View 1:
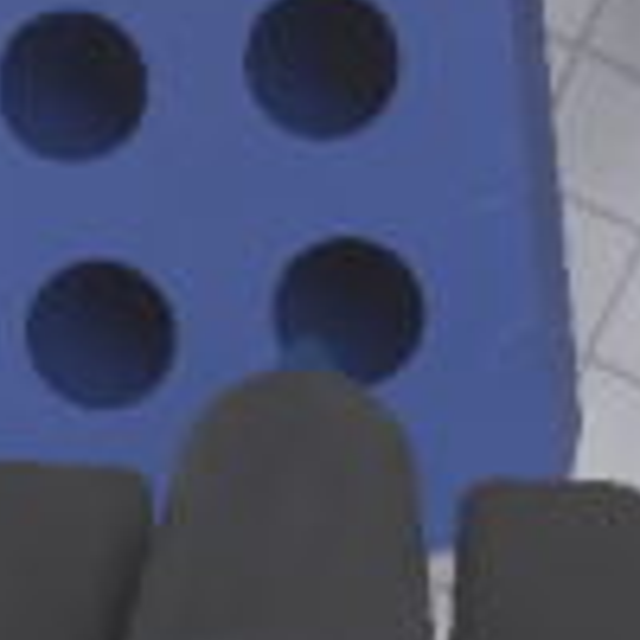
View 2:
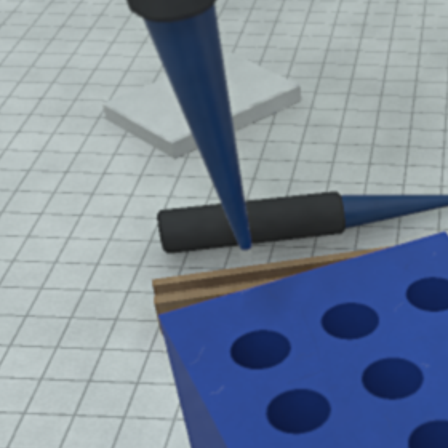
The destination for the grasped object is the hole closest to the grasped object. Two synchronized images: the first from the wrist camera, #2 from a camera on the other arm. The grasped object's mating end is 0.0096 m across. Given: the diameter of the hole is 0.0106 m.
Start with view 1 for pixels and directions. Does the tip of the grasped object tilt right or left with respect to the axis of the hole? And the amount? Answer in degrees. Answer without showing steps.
Left, 6°
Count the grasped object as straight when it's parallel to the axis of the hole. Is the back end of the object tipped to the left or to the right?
right
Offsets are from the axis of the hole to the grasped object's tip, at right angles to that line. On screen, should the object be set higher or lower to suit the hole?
lower
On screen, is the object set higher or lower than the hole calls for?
higher
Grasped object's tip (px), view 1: (309, 351)
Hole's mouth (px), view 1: (348, 313)
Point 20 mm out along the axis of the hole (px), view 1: (313, 361)
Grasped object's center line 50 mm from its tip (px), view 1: (292, 539)
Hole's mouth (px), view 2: (260, 349)
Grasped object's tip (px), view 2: (246, 246)
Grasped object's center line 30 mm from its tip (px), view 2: (195, 67)
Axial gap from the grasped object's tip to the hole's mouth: 22.3 mm
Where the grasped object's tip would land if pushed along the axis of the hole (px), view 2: (261, 352)
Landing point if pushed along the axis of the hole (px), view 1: (348, 299)
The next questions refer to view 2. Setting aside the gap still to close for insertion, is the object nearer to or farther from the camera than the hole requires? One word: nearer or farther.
nearer
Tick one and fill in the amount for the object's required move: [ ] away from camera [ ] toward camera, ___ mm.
Away from camera, 1.0 mm
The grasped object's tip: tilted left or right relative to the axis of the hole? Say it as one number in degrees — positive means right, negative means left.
6
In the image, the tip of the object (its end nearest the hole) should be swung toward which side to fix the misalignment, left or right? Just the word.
left
